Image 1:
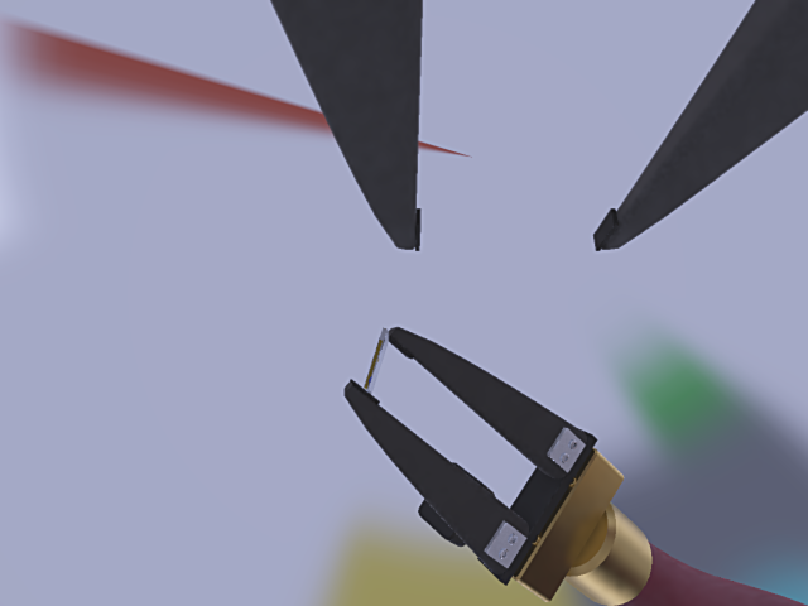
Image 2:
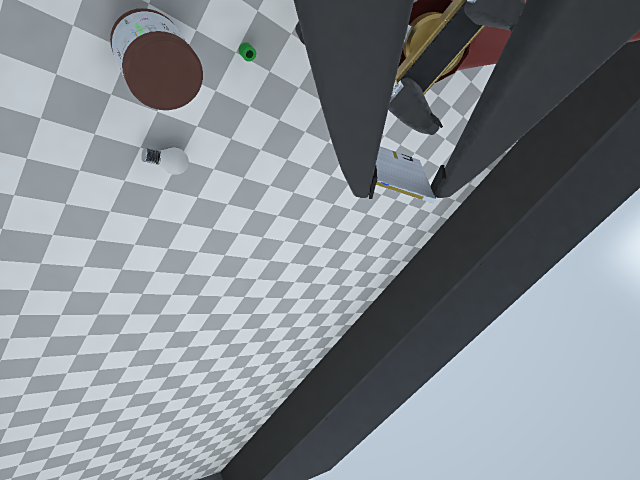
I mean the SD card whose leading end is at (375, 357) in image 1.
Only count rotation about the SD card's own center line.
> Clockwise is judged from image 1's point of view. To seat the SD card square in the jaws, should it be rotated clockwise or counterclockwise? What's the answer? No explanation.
clockwise
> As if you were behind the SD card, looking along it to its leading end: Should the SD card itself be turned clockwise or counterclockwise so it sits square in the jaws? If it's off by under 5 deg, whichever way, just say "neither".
counterclockwise
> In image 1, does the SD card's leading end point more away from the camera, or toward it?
toward
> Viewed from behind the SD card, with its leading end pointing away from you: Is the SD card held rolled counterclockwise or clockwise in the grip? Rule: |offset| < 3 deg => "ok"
clockwise
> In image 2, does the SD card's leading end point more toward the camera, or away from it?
away
